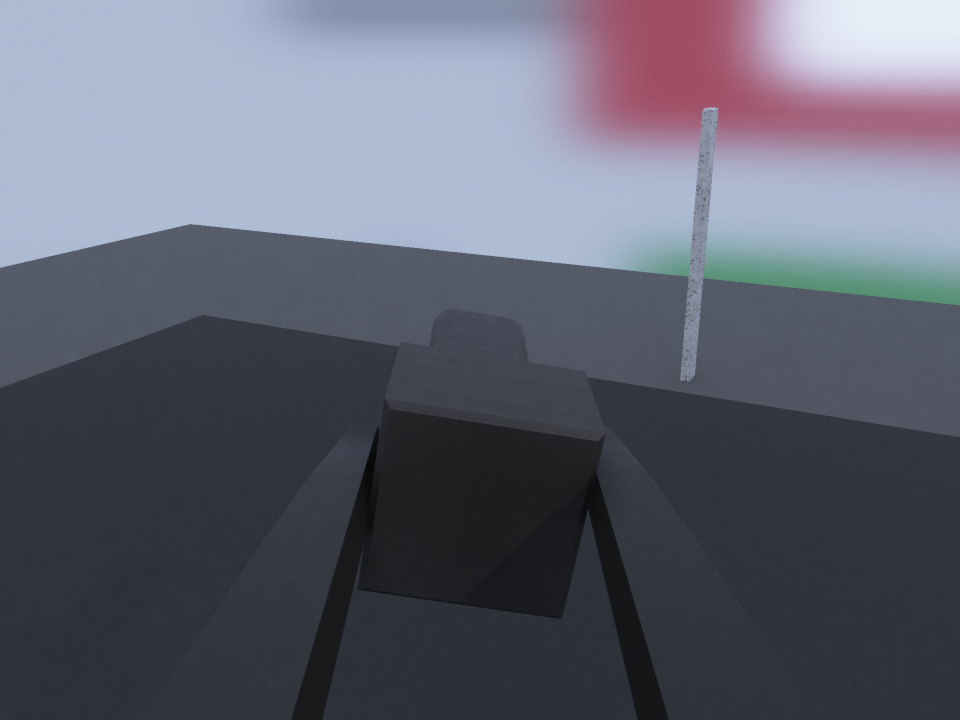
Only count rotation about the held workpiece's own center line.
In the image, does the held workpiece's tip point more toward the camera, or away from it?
away

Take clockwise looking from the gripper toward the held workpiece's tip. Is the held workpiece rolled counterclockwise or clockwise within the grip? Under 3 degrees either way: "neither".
clockwise

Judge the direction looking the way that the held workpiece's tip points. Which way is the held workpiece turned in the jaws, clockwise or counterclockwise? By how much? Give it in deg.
10 degrees clockwise

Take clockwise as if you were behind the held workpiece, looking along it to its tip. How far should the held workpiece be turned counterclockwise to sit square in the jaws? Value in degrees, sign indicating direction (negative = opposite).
+10

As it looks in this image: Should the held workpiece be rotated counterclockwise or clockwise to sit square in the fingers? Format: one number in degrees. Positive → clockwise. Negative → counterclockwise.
-10
